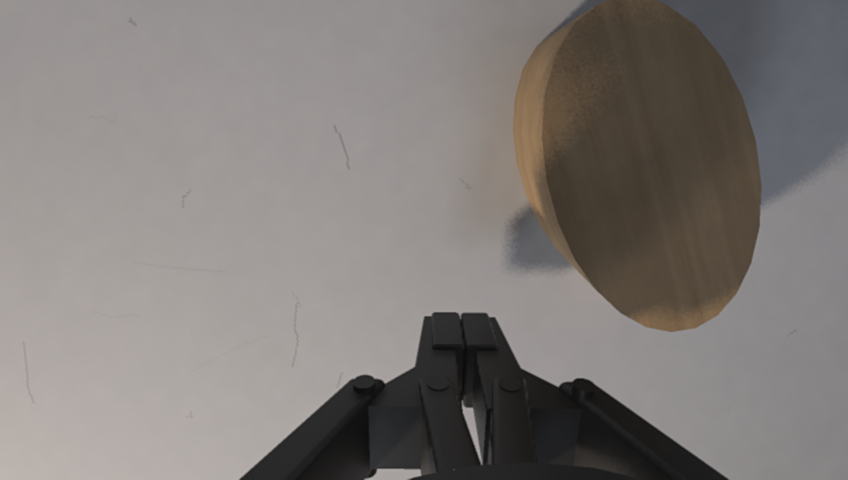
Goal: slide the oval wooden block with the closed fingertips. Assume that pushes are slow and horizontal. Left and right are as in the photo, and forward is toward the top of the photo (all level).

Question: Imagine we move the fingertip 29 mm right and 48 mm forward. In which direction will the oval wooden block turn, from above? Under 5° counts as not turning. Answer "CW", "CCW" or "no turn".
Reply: CW

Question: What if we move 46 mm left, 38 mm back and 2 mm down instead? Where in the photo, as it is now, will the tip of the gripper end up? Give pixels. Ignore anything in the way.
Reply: [312, 442]

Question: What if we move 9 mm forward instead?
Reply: [459, 313]

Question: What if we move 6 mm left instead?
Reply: [436, 340]
